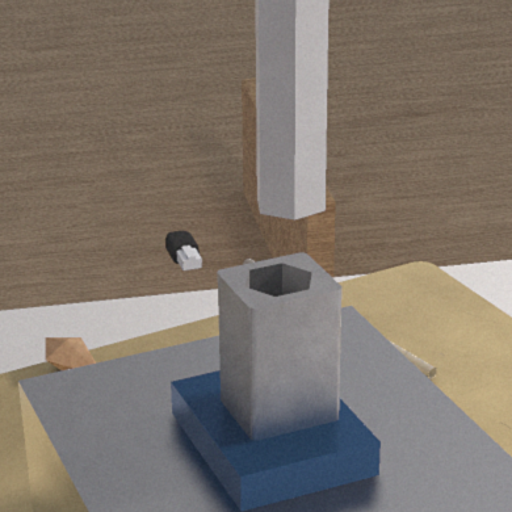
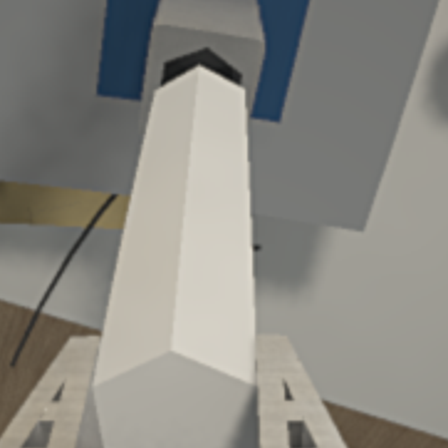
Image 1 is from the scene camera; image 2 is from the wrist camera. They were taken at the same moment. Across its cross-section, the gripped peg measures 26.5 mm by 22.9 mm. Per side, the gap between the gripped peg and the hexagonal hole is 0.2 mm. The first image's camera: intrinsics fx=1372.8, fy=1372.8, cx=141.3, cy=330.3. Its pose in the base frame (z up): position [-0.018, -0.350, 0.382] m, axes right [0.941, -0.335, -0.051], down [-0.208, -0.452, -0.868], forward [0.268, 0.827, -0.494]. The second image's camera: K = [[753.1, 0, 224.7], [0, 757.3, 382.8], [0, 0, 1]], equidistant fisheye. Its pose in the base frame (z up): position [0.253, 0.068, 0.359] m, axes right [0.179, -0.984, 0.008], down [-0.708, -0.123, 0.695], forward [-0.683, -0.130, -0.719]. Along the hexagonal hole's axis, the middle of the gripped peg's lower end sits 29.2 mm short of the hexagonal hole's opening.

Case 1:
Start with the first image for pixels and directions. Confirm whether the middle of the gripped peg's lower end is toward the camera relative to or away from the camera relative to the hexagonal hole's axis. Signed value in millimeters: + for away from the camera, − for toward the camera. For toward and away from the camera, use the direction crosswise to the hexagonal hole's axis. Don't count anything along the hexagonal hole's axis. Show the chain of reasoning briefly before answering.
The first image: tip at [290, 204], hexagonal hole at [278, 279]
The second image: tip at [200, 113], hexagonal hole at [199, 88]
Let g be the gap along the axis, d the offset away from the first image's camera, and s the offset to the right in the first image
s ≈ 4.3 mm
In the first image it looks 26.7 mm out along the axis: 0.89 g + 0.46 d = 26.7
In the second image it looks 0.6 mm across the axis (right is positive): -0.86 d + 0.52 s = 0.6
Solving: g = 29.0 mm, d = 1.9 mm
=> 1.9

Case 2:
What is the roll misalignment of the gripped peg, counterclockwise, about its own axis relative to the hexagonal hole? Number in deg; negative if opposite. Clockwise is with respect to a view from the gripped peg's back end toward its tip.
11

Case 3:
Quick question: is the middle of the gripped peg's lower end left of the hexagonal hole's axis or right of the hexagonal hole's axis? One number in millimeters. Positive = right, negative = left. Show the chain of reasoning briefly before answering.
Tip at [290, 204], hexagonal hole at [278, 279]
Gap along the axis ≈ 29.2 mm
Pushed straight in, it lands at [290, 277]
Its miss has a component of 11.9 px right
Scale that way ≈ 2.73 px/mm
Offset = 11.9 / 2.73 = 4.4 mm
=> 4.4
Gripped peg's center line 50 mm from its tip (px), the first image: [291, 69]
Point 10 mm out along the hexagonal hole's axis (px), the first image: [278, 255]
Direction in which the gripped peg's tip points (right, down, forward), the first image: [0.05, 0.88, 0.48]
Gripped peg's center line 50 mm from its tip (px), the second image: [192, 208]
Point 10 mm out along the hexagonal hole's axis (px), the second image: [199, 101]
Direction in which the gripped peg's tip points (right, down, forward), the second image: [0.01, -0.69, 0.73]
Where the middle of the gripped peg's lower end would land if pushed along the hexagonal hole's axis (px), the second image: [202, 74]
